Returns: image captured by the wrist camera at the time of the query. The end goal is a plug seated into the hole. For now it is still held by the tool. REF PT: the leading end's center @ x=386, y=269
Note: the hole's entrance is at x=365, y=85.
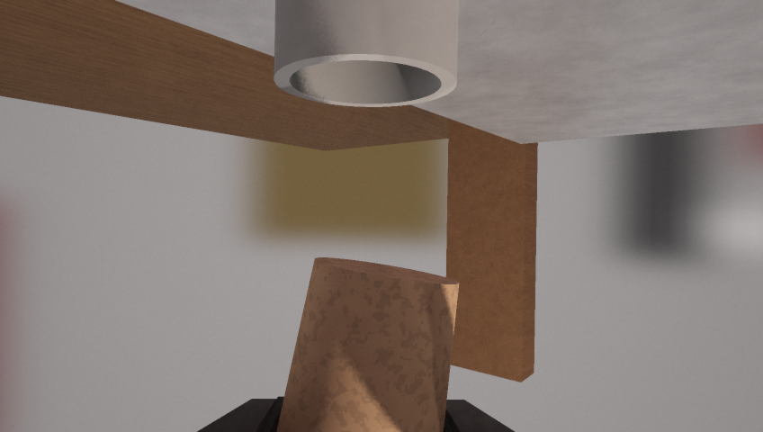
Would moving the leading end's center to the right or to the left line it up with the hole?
left
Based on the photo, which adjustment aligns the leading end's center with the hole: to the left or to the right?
left
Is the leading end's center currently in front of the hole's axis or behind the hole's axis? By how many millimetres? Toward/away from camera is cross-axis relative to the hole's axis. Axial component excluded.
4.5 mm in front
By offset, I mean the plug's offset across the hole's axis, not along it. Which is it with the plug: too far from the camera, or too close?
Too close to the camera, 4.5 mm.
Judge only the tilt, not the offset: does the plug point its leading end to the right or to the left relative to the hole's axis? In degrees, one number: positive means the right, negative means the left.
8
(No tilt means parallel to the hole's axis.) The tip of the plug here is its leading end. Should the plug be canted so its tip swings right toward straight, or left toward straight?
Left
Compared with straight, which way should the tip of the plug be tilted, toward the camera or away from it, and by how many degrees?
Toward the camera, 2°
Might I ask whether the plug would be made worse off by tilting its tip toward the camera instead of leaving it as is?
No
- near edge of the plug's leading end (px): x=389, y=277
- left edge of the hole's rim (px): x=290, y=84
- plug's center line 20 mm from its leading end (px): x=370, y=369
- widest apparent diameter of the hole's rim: 151 px
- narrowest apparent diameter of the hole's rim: 43 px
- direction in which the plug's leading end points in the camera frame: [0.16, -0.99, 0.04]
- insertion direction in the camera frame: [0.02, -1.00, 0.00]
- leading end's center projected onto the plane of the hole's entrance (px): x=389, y=79
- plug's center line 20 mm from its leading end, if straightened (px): x=384, y=369
